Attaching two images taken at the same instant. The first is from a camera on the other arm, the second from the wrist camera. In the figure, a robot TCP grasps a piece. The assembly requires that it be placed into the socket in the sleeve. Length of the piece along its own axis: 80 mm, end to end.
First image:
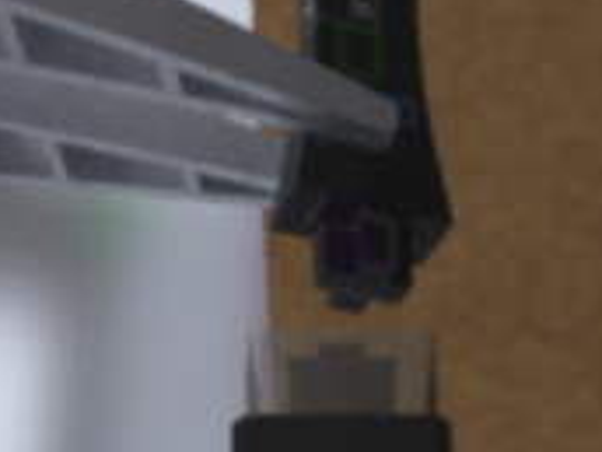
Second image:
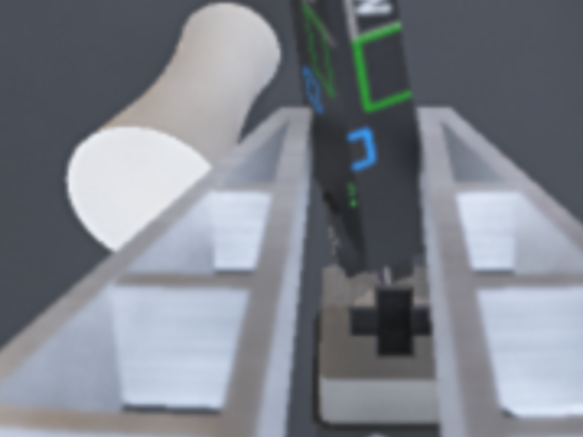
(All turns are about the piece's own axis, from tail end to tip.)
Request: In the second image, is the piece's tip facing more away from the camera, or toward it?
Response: Away
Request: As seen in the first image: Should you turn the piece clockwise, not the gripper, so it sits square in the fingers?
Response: No
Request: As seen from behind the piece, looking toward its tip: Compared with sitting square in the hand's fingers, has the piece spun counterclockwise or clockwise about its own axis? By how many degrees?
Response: 23° counterclockwise
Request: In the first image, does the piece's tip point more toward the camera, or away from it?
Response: Toward
